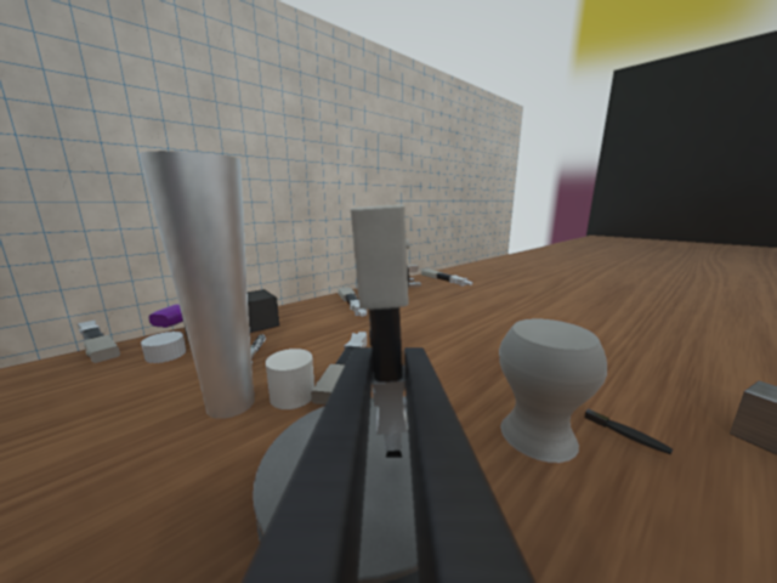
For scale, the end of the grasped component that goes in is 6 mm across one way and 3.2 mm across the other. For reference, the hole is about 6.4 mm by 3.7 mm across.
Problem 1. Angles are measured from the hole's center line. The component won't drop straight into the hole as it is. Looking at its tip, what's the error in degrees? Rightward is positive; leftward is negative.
+3°
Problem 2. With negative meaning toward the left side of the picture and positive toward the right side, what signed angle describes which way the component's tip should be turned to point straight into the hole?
-3°
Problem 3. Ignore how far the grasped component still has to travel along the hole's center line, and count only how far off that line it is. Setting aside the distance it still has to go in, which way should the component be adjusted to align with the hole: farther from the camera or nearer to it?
Farther
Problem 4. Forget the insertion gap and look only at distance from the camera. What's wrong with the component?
Too close to the camera.
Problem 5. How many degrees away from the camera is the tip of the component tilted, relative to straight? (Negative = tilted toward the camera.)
3°
